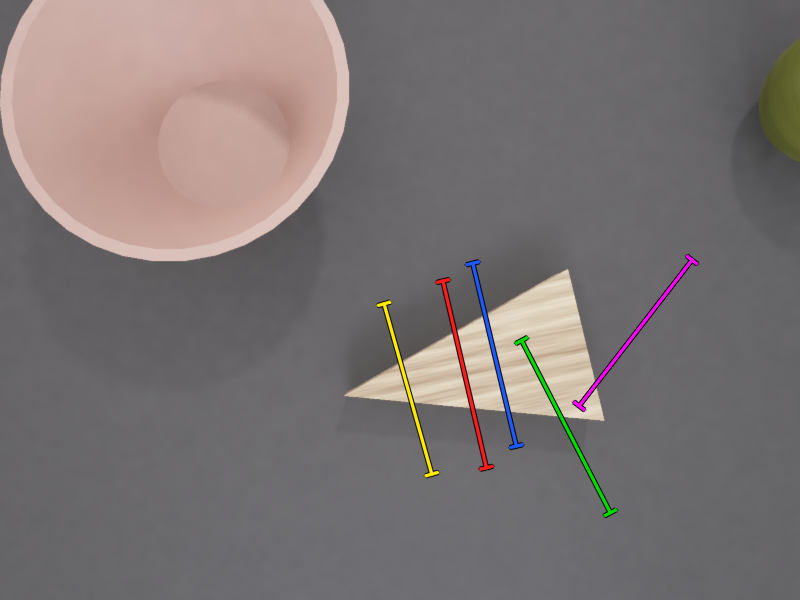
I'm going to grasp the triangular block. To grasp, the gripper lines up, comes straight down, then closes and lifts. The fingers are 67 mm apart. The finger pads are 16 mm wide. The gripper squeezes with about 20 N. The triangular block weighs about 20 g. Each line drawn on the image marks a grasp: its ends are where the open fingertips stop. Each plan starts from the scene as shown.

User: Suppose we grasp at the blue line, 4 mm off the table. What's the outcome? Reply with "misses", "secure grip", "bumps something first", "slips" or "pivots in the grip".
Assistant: secure grip

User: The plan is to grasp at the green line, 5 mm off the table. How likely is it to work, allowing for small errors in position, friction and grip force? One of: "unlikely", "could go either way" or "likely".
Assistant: unlikely

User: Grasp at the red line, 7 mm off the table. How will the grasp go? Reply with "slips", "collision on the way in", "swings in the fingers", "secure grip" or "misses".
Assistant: secure grip
